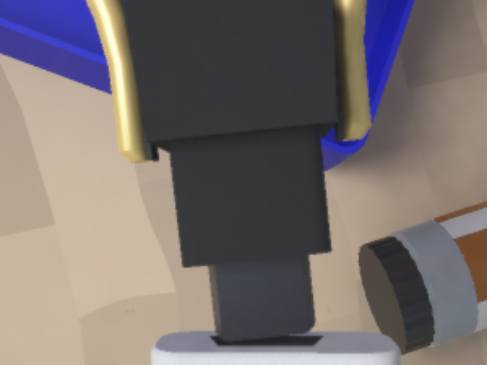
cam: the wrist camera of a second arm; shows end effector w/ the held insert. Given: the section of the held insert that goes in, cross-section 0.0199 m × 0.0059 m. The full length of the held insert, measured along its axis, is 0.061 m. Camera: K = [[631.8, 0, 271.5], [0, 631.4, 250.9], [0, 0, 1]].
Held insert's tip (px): (265, 334)
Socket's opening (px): (265, 341)
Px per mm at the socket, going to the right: 5.2
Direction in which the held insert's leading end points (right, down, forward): [0.10, 0.99, 0.07]
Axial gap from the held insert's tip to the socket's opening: 1.2 mm
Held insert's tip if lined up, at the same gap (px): (265, 334)
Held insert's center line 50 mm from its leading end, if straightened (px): (265, 68)
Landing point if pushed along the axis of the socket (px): (265, 341)

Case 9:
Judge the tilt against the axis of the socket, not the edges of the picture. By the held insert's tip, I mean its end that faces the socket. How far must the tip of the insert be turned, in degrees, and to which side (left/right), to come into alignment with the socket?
6.0 degrees, left

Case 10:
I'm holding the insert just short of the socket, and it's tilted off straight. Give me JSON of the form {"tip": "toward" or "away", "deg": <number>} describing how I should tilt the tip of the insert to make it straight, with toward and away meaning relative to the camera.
{"tip": "away", "deg": 2.0}

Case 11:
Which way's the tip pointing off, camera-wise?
Toward the camera.
